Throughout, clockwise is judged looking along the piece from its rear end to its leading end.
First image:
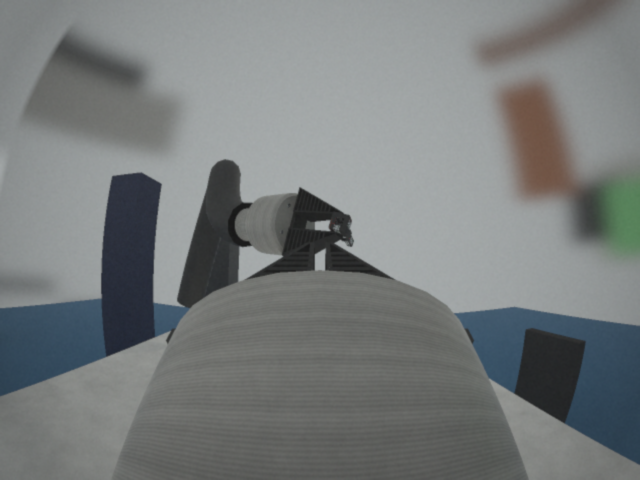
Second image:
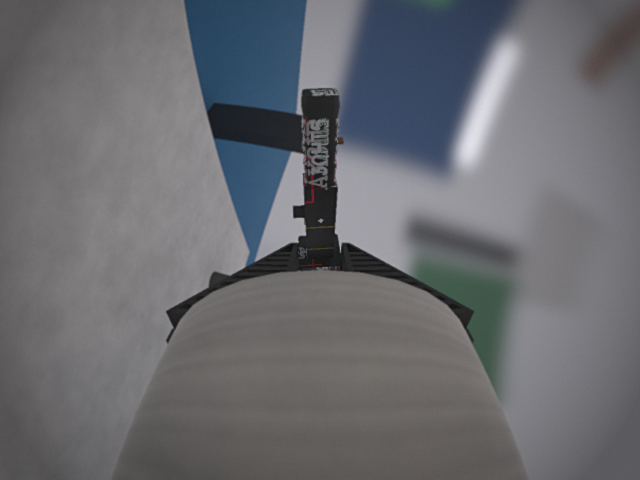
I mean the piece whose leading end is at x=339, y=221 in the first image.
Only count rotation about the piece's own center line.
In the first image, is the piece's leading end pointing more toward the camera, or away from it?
Toward

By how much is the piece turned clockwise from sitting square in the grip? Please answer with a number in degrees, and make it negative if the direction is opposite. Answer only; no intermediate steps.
-5

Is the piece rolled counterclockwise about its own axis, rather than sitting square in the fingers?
Yes
